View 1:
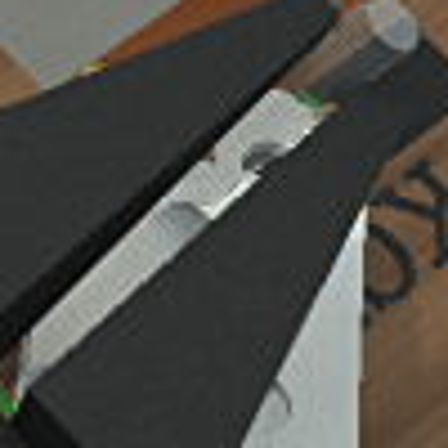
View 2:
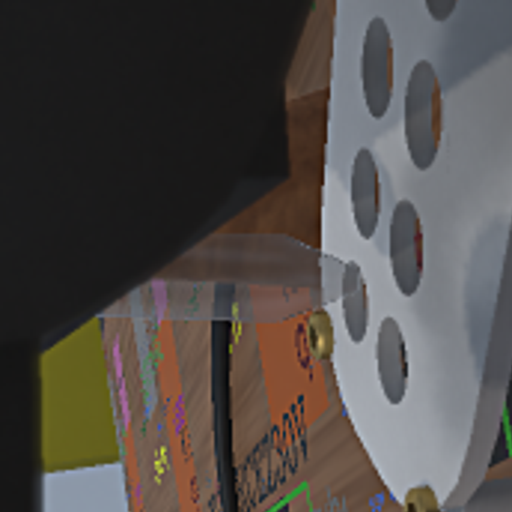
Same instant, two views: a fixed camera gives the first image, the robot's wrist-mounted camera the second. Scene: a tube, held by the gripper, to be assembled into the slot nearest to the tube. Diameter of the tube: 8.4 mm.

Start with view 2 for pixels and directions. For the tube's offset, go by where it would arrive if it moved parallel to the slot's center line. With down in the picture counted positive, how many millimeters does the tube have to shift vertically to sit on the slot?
-2.4 mm
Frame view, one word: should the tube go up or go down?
up
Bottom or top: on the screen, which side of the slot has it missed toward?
bottom
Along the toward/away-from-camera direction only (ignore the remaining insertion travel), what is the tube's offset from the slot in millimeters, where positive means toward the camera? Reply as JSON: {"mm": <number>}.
{"mm": 1.2}
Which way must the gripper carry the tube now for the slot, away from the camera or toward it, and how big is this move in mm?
Away from the camera, 1.2 mm.
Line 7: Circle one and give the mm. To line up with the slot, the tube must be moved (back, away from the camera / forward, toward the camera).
Back, away from the camera, 1.2 mm
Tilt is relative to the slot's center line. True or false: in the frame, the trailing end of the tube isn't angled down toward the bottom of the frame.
True
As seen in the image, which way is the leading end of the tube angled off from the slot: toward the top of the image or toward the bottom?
bottom
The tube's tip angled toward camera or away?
toward
